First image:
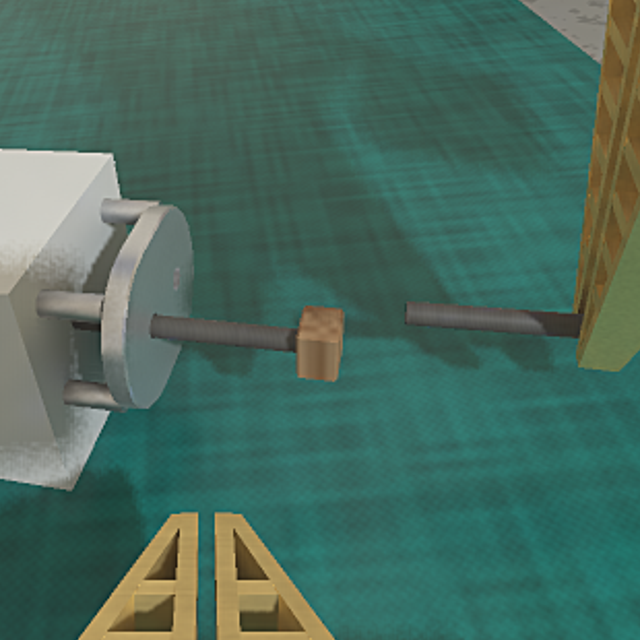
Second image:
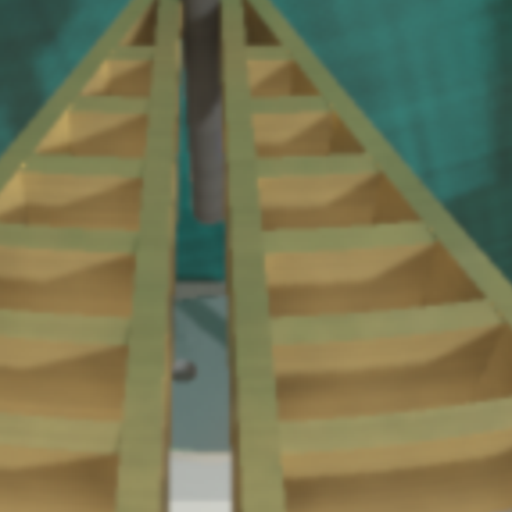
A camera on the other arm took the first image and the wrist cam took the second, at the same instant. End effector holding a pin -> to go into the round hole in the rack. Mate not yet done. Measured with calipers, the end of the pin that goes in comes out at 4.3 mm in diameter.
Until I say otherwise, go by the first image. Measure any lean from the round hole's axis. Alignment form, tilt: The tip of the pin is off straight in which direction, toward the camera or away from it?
The tip is off straight by 2° toward the camera.
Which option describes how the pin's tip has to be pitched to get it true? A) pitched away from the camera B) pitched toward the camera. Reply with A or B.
A
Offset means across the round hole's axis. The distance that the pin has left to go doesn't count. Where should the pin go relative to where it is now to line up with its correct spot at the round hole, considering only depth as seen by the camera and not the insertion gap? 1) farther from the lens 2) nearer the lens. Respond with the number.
1
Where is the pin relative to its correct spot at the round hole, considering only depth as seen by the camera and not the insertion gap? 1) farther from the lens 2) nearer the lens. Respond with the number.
2
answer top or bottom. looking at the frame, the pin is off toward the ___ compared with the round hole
bottom
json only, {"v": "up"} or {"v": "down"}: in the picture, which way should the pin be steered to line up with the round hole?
{"v": "up"}
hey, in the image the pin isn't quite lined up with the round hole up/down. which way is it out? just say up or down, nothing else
down
